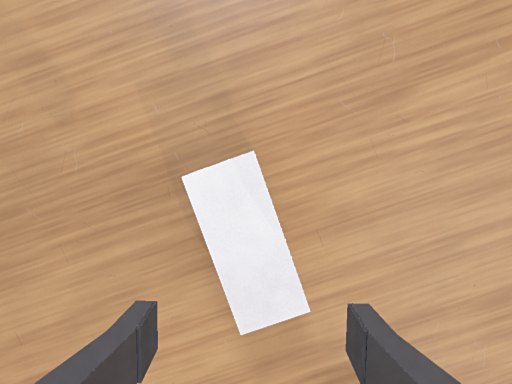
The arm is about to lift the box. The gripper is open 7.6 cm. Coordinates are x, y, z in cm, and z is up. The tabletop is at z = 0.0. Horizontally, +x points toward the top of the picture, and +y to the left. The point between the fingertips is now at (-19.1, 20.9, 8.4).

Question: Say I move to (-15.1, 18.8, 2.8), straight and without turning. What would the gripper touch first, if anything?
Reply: The box

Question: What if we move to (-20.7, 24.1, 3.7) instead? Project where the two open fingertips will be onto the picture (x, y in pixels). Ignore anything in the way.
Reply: (117, 314) and (262, 315)

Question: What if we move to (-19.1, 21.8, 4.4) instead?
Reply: (158, 289) and (309, 291)

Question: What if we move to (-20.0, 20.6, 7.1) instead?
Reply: (171, 330) and (344, 332)

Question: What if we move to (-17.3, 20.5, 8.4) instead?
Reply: (166, 281) and (357, 283)
